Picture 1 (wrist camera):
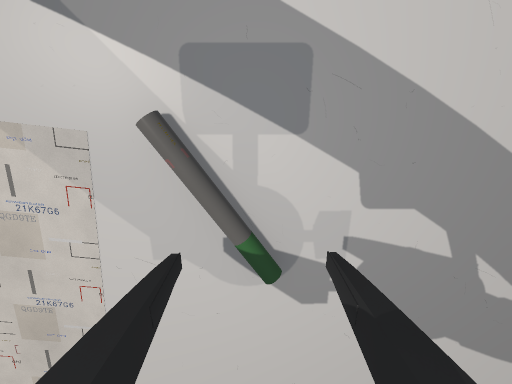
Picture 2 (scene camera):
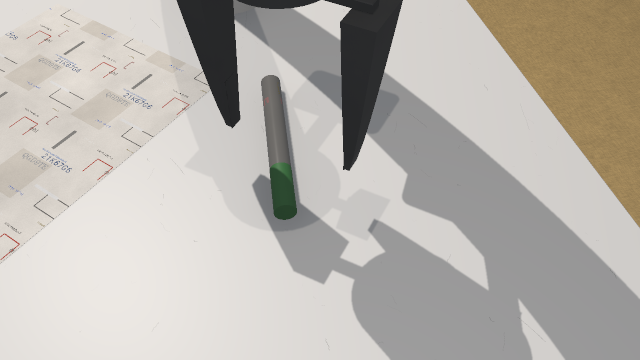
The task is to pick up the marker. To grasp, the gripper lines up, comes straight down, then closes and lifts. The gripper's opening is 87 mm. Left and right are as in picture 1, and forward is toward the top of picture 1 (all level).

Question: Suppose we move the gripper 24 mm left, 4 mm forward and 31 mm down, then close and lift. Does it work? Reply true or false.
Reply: true
